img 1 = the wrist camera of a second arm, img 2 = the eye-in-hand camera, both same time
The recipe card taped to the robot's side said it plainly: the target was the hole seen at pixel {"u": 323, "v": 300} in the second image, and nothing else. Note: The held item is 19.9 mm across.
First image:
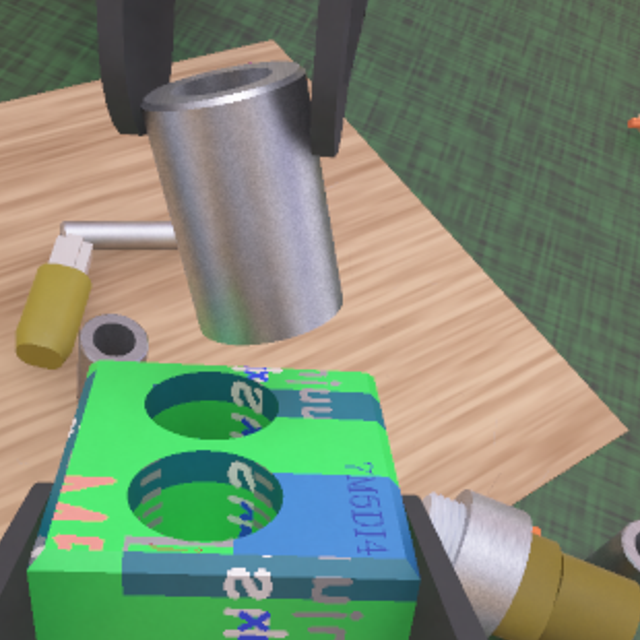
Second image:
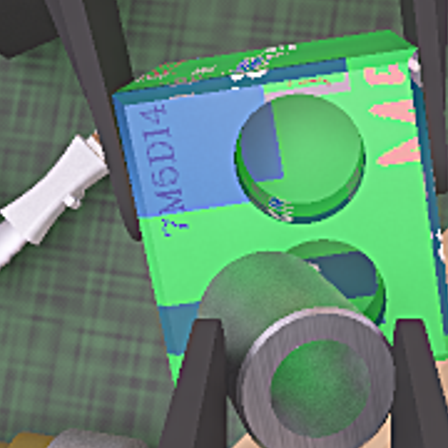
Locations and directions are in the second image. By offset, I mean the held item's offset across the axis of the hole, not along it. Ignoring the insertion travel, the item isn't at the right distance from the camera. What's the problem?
It's too close to the camera.

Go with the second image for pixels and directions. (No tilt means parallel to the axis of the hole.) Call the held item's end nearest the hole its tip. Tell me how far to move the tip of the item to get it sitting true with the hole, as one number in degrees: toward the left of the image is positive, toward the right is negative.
-15°

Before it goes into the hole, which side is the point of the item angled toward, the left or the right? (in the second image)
It's angled toward the left.

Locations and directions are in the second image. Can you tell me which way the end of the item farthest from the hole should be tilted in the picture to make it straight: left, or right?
Left

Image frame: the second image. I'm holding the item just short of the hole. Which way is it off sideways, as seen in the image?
Left.

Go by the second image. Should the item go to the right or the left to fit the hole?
It should go to the right.

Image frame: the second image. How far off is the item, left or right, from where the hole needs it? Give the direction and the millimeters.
8.4 mm left
